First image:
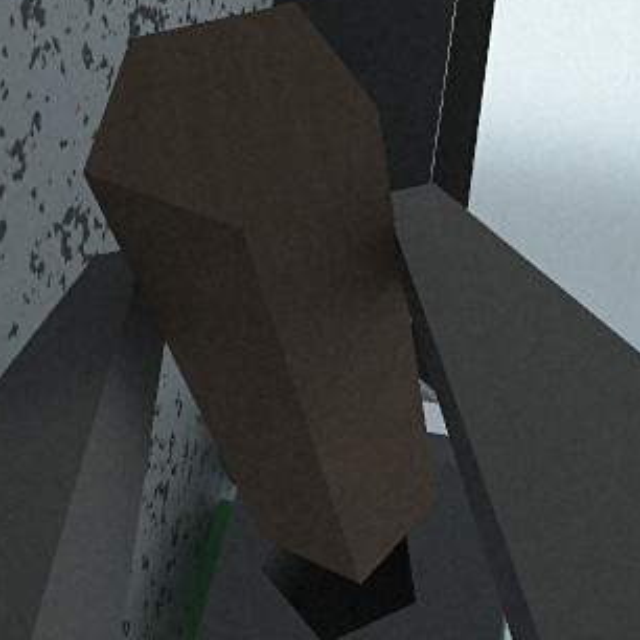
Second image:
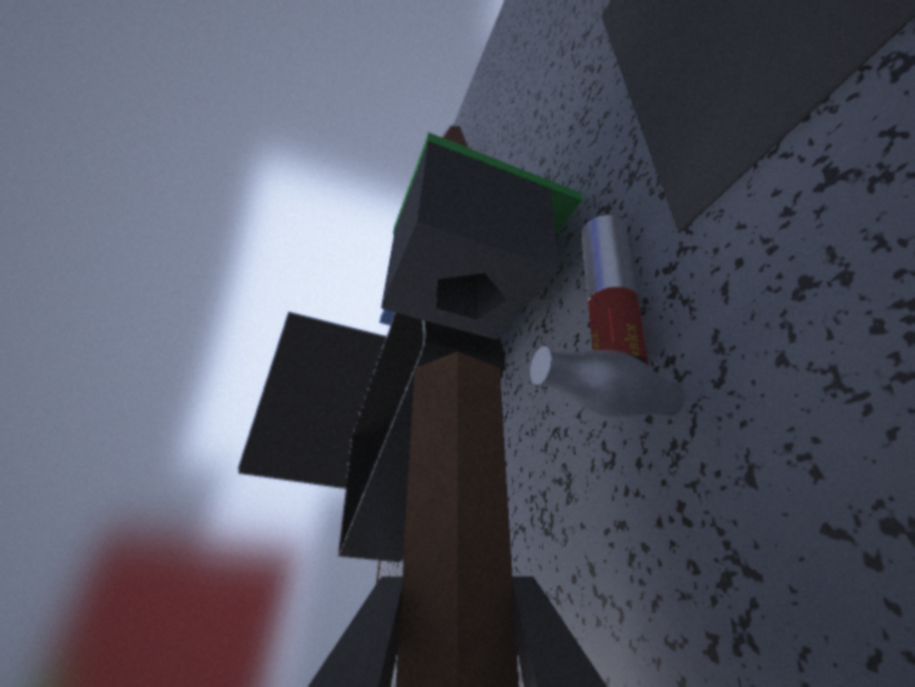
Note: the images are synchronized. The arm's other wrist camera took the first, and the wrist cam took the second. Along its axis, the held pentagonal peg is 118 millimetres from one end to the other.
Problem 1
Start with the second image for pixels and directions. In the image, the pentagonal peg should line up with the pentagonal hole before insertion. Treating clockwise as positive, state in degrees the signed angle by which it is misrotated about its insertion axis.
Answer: -21.8°

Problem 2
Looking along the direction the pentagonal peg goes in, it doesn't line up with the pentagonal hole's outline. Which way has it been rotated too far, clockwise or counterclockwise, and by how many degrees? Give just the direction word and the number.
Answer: counterclockwise 21.8

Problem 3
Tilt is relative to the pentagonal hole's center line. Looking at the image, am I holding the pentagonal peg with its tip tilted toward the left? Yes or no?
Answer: Yes

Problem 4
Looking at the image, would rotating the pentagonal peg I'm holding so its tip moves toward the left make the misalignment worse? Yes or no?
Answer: Yes

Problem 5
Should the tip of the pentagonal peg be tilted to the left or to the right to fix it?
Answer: The tip should be tilted to the right.

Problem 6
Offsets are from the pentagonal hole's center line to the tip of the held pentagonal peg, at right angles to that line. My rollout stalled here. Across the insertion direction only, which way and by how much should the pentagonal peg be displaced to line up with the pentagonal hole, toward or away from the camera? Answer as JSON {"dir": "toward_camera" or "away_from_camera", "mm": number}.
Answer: {"dir": "away_from_camera", "mm": 3}

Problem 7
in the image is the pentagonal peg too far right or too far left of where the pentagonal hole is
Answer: too far left

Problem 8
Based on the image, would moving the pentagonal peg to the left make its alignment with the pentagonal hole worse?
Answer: Yes

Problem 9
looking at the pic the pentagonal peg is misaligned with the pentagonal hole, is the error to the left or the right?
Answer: to the left
